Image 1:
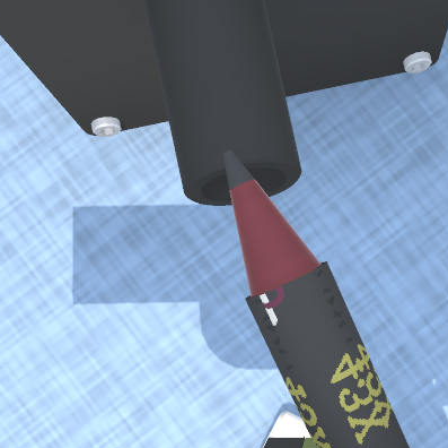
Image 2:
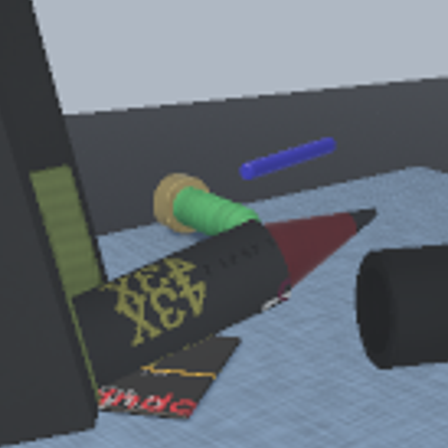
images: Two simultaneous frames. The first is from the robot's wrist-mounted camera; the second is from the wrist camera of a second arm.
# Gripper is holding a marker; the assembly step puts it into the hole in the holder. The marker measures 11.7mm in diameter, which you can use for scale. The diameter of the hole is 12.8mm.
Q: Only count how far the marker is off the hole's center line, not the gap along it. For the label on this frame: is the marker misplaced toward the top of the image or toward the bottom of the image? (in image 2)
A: Top
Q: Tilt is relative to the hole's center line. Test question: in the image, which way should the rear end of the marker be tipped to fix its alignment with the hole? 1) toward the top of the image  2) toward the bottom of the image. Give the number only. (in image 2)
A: 1
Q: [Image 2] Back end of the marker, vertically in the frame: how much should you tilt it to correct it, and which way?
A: 18°, up
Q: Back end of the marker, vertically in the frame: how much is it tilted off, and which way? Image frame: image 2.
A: 18°, down
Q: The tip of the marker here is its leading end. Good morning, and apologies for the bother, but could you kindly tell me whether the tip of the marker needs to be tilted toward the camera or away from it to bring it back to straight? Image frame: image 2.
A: Toward
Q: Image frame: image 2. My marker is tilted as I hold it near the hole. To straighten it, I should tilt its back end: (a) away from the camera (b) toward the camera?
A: a
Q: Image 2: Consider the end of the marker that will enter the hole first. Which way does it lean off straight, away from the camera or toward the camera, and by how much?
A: Away from the camera, 7°
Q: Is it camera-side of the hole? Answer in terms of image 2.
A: Yes.
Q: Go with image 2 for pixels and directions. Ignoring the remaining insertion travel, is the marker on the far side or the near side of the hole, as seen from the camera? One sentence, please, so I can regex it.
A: It is on the near side.
